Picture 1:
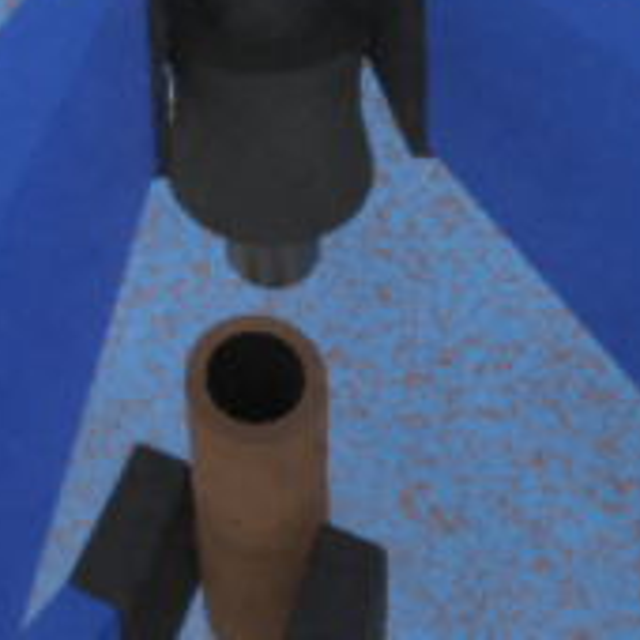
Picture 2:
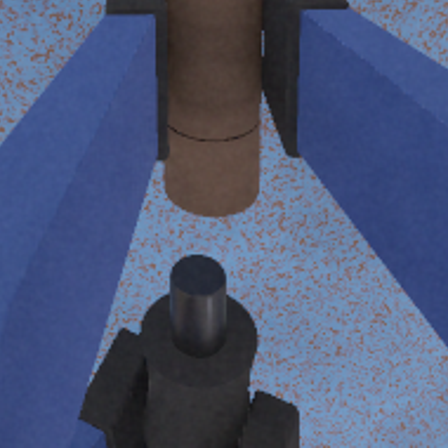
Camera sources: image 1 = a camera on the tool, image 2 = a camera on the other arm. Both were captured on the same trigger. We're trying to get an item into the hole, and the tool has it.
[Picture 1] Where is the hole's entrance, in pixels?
(254, 375)
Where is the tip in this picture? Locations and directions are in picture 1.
(272, 251)
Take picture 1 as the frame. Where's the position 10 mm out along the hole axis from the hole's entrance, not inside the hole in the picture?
(252, 321)
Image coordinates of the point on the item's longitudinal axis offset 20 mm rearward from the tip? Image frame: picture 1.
(267, 124)
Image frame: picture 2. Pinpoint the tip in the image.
(198, 274)
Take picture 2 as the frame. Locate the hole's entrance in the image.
(211, 184)
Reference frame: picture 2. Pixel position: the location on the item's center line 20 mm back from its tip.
(198, 355)
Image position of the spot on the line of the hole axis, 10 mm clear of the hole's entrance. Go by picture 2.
(211, 229)
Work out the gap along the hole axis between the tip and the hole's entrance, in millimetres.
21.8
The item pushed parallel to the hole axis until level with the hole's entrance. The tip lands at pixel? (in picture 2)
(197, 180)
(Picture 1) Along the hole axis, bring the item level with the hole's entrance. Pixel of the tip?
(277, 373)
